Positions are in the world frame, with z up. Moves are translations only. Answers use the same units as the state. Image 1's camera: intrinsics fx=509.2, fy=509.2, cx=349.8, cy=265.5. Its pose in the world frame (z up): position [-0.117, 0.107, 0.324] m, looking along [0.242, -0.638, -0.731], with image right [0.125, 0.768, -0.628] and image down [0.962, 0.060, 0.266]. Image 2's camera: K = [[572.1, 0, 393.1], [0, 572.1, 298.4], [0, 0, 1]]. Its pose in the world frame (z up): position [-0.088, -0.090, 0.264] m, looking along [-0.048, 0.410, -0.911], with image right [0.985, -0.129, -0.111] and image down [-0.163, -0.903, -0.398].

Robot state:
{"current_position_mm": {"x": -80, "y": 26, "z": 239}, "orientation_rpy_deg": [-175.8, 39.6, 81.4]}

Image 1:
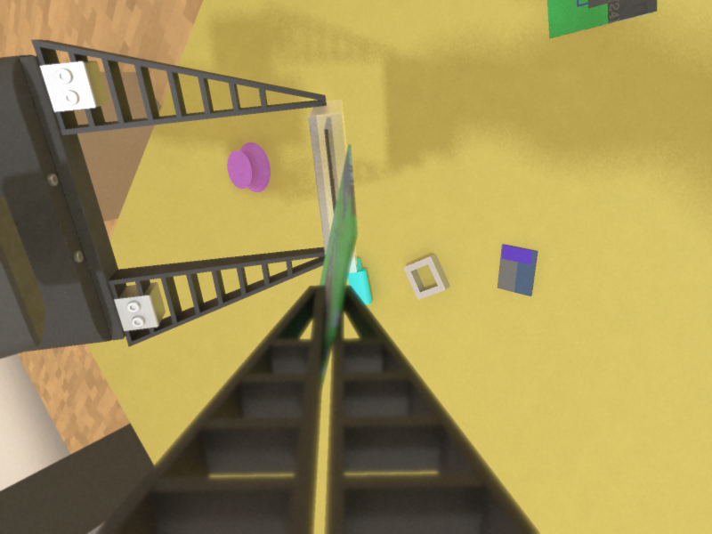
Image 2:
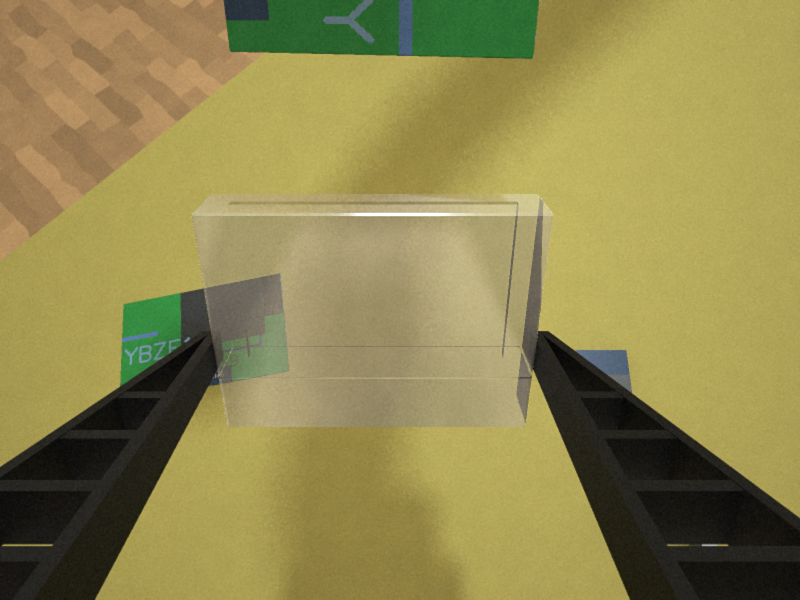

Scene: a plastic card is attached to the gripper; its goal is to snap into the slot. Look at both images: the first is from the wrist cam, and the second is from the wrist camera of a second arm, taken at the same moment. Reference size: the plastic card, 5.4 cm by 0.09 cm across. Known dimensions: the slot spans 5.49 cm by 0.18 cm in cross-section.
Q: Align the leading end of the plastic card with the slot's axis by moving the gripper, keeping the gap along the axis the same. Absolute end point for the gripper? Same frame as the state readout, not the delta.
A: {"x": -80, "y": 26, "z": 239}
